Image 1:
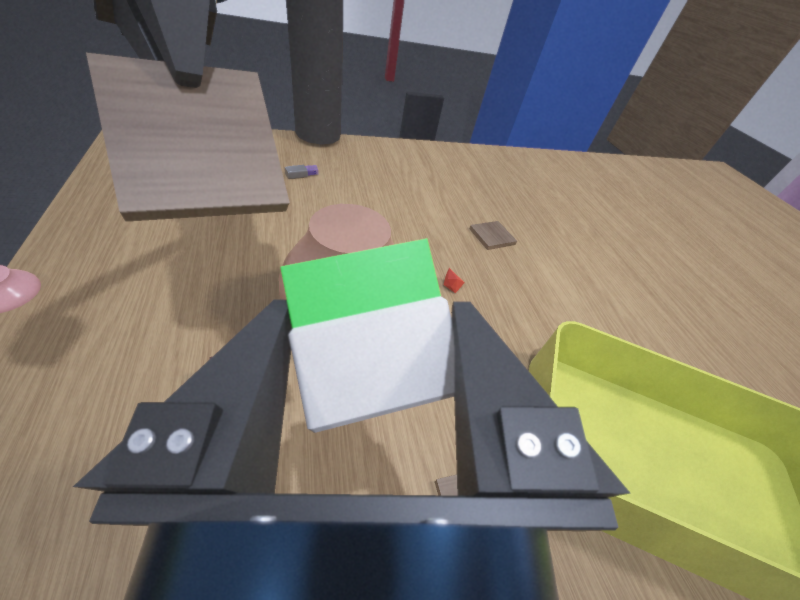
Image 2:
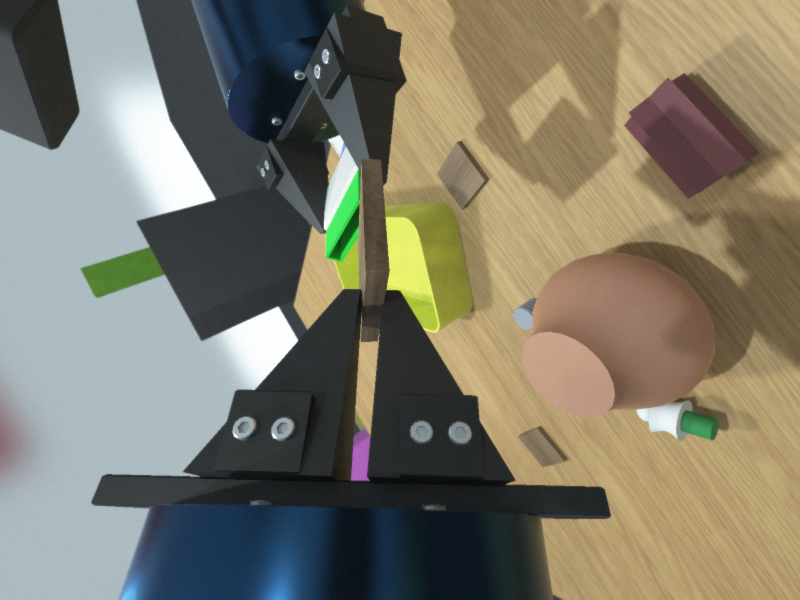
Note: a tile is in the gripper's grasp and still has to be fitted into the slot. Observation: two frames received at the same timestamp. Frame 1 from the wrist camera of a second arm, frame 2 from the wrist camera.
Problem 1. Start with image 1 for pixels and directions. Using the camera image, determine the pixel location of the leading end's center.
(213, 212)

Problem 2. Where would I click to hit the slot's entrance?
(356, 255)

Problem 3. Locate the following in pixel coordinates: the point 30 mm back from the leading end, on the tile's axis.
(191, 115)

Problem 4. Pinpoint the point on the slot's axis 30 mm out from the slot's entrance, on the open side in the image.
(336, 166)

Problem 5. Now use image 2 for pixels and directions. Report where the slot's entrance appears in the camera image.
(349, 234)

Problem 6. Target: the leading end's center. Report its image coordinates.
(368, 208)

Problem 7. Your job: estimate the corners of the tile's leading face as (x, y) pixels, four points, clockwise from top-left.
(361, 158), (381, 159), (372, 246), (358, 245)

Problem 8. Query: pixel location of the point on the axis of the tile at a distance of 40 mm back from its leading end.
(372, 300)

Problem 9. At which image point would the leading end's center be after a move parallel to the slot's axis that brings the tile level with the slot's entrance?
(367, 172)

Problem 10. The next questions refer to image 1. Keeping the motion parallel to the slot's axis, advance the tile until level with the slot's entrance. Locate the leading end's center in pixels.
(225, 275)

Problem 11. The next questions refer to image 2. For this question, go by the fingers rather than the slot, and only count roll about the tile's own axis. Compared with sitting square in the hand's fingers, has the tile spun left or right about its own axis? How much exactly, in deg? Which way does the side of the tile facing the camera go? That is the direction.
right, 7°

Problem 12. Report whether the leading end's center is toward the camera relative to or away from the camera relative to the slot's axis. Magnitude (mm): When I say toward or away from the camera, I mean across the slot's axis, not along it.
toward, 37.1 mm

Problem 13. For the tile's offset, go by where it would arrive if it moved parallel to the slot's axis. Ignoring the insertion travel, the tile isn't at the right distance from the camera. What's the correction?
Move it farther from the camera.

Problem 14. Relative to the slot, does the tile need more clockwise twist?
Yes.

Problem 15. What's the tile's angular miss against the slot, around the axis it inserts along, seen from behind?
21 degrees counterclockwise

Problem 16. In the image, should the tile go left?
Yes

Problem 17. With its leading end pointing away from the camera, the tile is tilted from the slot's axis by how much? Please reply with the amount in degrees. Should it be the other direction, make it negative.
2

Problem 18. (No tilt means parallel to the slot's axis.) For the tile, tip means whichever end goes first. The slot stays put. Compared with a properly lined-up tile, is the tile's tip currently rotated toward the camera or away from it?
The tip is rotated 2° away from the camera.
